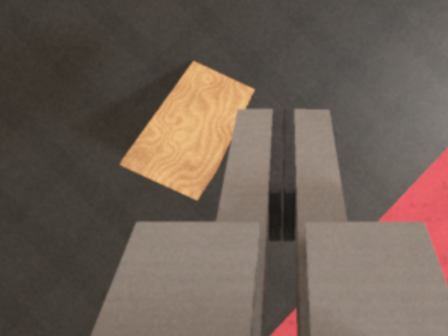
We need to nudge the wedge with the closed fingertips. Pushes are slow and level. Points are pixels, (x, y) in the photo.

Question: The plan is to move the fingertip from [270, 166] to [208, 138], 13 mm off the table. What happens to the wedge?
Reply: It slides along with almost no turn.
